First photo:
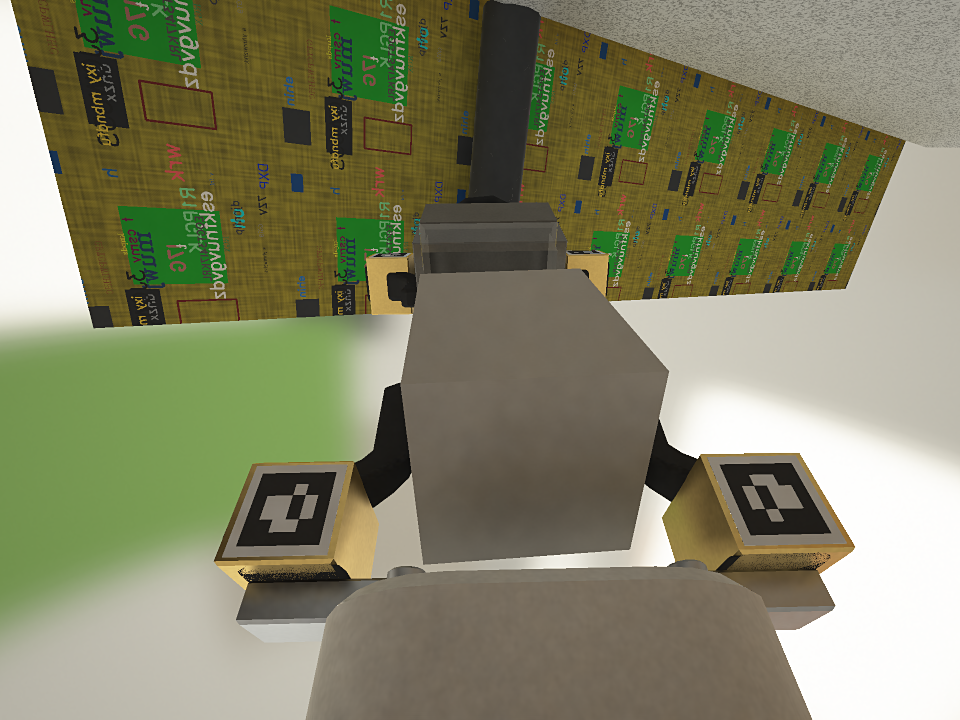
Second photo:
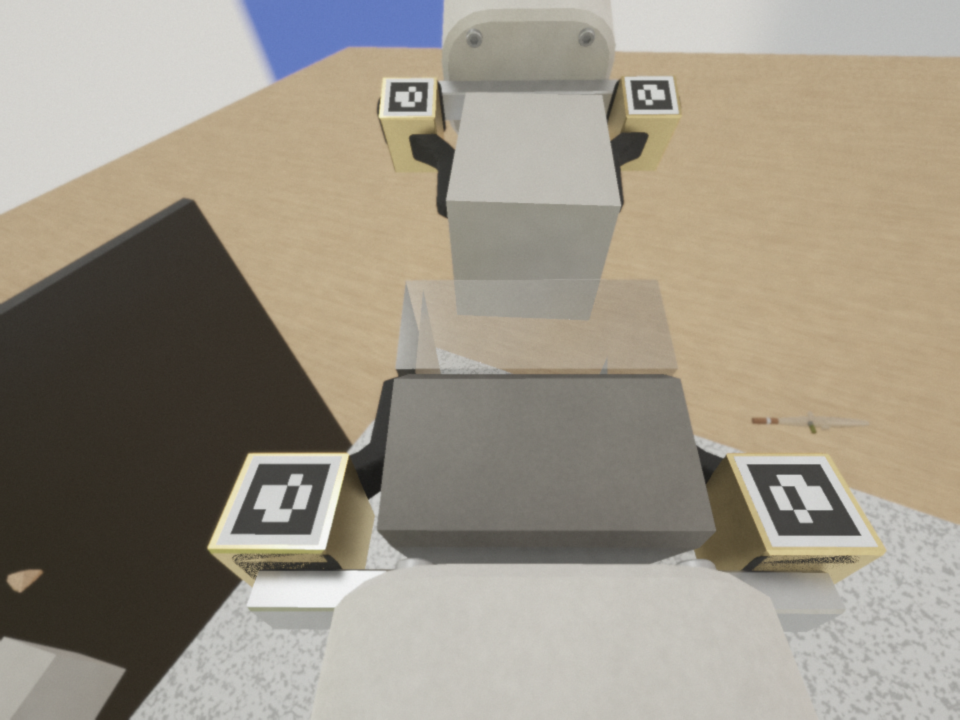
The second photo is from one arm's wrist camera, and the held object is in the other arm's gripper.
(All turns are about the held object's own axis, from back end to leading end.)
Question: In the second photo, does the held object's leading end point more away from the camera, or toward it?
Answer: Toward
